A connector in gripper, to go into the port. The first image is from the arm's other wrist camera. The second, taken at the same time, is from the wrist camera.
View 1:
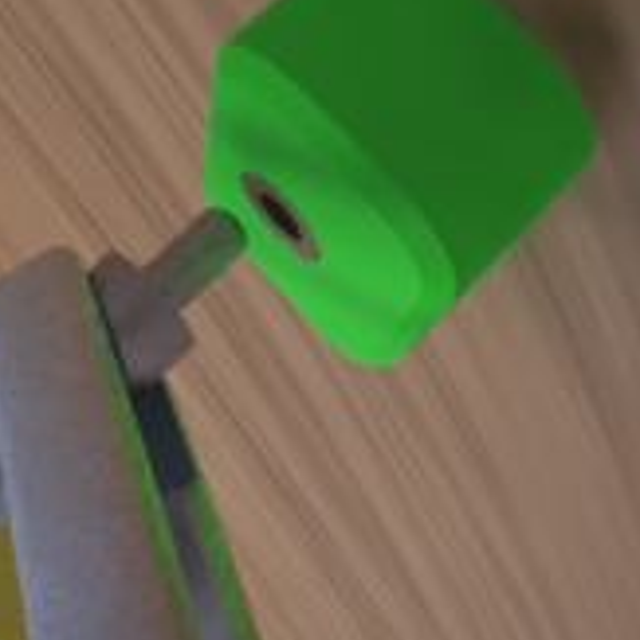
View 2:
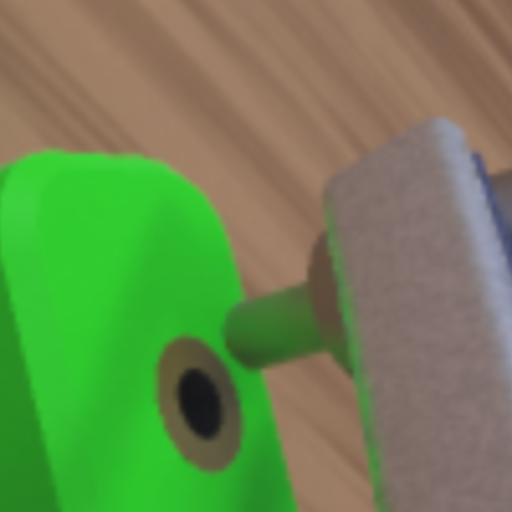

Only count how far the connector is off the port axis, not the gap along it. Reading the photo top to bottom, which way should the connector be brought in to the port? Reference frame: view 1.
Toward the bottom
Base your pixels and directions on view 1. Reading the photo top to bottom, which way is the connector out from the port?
Toward the top
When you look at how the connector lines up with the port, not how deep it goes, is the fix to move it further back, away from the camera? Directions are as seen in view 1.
No
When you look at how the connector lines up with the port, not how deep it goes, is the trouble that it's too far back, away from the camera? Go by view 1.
Yes
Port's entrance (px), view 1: [281, 216]
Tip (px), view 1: [232, 223]
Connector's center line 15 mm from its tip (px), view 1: [120, 327]
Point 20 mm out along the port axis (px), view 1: [122, 357]
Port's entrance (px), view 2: [200, 404]
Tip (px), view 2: [238, 339]
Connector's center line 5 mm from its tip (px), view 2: [290, 324]
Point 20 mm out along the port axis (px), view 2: [422, 334]
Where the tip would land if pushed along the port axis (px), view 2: [211, 348]
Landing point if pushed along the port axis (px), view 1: [252, 205]
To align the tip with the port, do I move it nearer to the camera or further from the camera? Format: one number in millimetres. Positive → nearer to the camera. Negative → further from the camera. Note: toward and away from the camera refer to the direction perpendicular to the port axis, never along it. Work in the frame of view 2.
3.8
